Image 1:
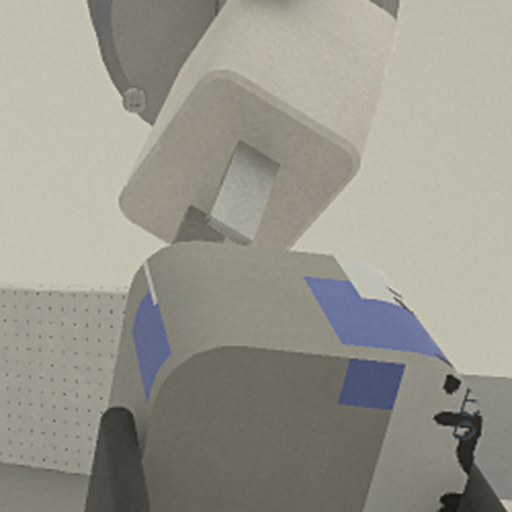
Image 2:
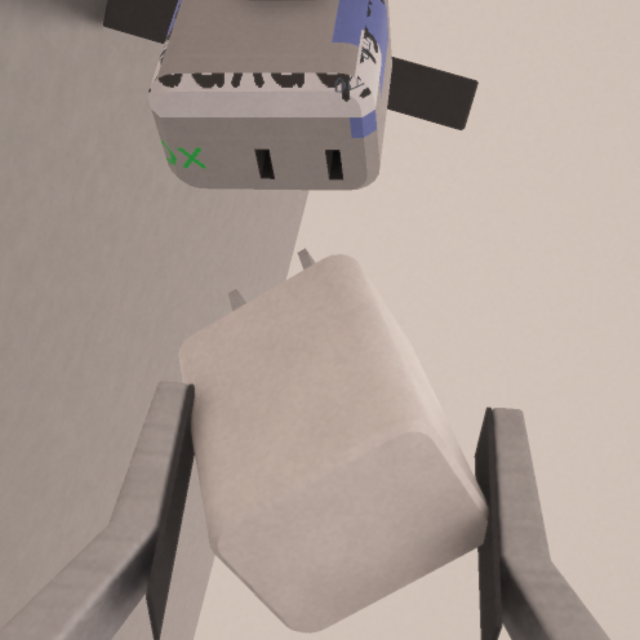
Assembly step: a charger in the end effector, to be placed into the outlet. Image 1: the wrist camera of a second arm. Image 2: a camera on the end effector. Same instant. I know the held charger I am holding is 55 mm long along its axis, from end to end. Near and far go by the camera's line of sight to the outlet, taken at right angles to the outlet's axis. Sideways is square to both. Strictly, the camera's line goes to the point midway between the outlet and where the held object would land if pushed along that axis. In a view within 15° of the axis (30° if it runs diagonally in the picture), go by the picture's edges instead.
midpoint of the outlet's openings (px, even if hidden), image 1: (194, 363)
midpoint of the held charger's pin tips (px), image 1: (201, 266)
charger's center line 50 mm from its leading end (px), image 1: (277, 72)
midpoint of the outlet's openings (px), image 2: (299, 164)
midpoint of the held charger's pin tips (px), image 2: (276, 283)
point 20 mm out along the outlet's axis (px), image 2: (283, 248)
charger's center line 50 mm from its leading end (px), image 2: (348, 506)
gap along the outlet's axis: 31 mm
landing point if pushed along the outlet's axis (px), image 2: (301, 146)
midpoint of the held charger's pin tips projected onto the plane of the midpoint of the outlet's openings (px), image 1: (236, 359)

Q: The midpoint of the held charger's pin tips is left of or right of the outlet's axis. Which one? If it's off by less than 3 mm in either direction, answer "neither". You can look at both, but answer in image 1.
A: right

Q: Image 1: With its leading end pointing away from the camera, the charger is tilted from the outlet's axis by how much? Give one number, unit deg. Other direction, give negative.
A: 11

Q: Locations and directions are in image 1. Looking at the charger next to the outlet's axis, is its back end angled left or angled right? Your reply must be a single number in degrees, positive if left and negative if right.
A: -24

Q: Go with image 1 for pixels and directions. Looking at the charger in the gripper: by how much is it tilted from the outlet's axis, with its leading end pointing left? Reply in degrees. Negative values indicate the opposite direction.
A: 24

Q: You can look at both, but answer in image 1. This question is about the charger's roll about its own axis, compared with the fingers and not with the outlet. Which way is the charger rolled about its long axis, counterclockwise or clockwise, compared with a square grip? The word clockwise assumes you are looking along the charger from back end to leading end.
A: counterclockwise

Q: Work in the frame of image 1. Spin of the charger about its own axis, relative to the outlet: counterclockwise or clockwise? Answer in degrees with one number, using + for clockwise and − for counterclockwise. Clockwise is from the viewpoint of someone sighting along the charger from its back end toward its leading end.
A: -22

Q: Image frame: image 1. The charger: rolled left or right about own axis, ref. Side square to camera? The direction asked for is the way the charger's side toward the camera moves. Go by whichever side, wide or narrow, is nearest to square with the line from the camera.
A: right
